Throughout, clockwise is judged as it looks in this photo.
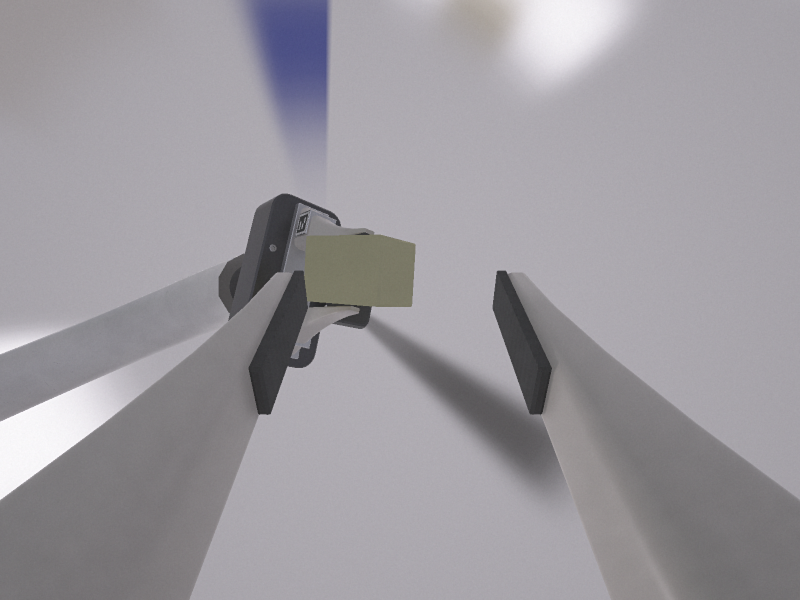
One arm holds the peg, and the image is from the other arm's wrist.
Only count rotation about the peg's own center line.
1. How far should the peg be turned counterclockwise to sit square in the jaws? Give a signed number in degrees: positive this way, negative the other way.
-13
